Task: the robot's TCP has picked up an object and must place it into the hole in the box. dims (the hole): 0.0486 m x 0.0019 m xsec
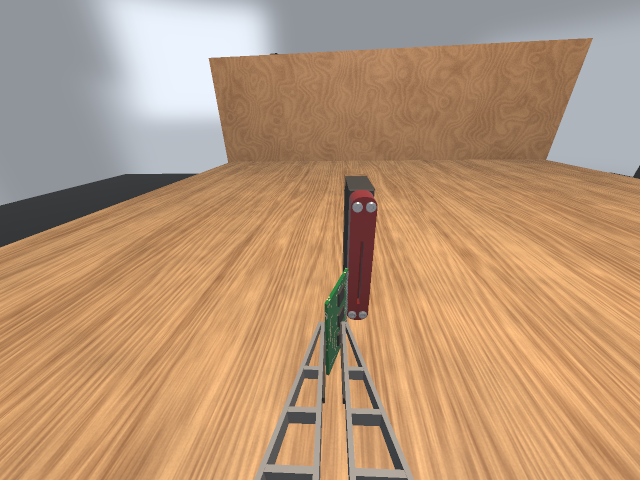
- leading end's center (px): [346, 302]
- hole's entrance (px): [360, 274]
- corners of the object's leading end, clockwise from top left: [345, 268], [348, 268], [346, 331], [344, 331]
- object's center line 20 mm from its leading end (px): [334, 326]
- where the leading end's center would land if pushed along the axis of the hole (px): [344, 283]
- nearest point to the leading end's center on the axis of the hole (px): [363, 292]
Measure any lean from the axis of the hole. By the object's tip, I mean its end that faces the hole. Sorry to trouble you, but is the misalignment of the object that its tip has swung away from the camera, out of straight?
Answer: Yes
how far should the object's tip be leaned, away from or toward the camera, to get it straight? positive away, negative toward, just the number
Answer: -4°
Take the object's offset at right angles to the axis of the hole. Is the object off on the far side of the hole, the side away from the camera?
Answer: Yes
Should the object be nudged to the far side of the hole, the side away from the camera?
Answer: No
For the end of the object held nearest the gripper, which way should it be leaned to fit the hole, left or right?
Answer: right
